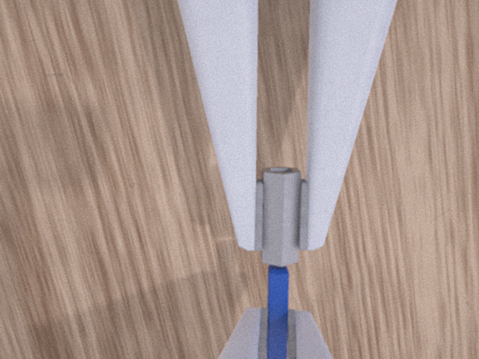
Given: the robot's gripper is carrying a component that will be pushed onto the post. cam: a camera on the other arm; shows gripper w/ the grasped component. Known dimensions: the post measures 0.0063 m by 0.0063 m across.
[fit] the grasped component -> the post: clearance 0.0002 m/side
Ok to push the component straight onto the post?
Not yet. Turn the component 3° clockwise, as seen from its back end. Then guide it straight on.
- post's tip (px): (278, 267)
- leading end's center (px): (278, 259)
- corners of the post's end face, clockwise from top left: (269, 263), (285, 263), (287, 270), (271, 270)
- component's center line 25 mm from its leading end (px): (280, 183)
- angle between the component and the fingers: 1°
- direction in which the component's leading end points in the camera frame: [-0.01, 0.98, 0.22]
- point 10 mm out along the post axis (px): (279, 237)
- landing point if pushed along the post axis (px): (278, 266)
